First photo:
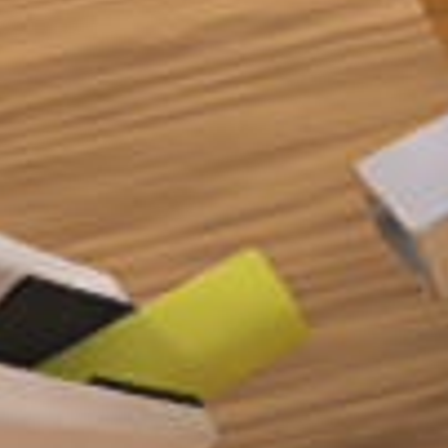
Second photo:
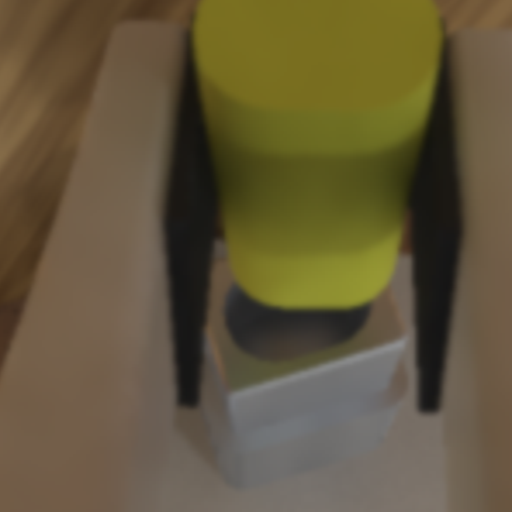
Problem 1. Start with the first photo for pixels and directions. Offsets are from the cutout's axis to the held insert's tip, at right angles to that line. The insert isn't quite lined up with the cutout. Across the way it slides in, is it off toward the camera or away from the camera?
away
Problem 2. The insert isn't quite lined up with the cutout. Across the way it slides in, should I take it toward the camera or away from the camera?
toward
